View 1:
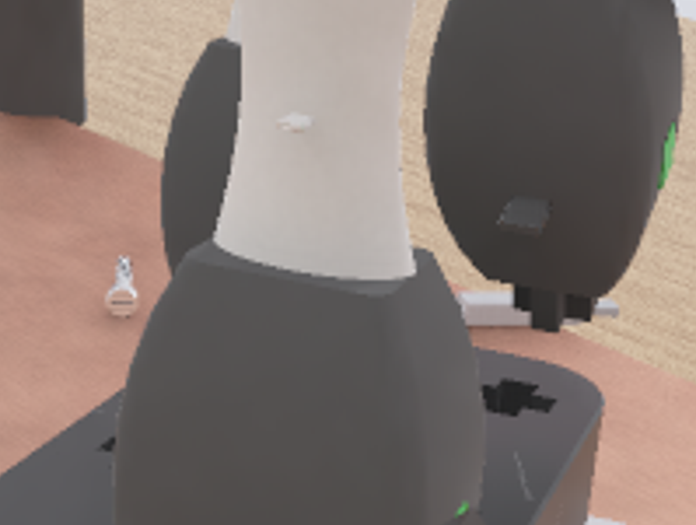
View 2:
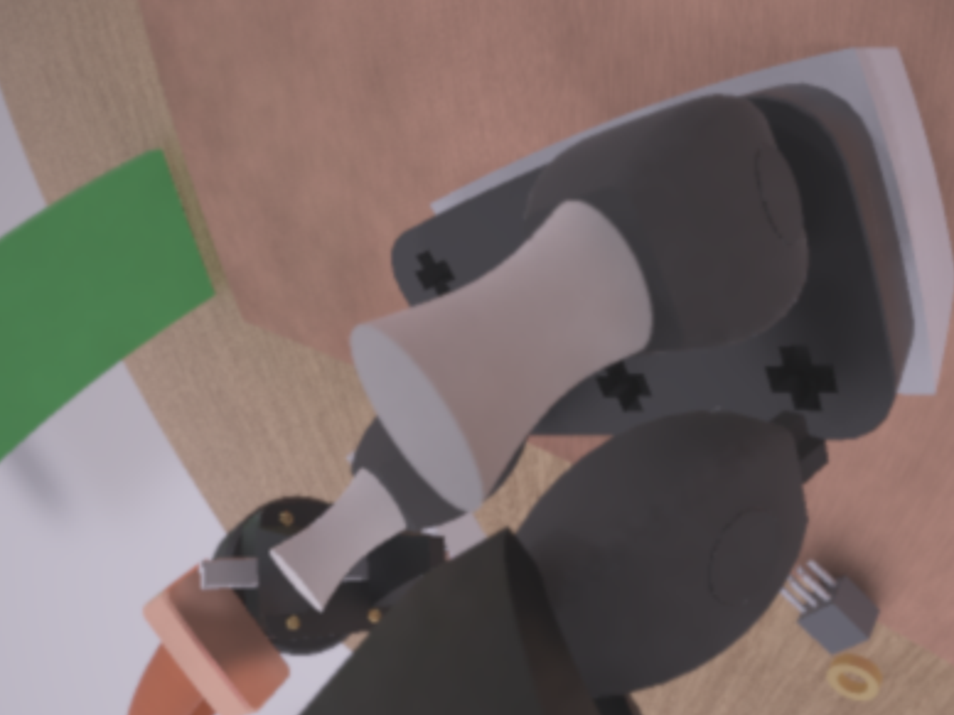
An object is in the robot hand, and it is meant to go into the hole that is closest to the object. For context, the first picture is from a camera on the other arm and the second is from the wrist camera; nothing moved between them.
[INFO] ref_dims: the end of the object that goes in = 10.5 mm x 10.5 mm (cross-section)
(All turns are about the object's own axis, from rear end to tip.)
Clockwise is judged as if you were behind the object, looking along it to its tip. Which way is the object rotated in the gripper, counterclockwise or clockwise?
Clockwise
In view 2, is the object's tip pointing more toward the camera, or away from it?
Away
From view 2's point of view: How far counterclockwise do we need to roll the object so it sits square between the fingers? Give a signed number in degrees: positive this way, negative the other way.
8.3
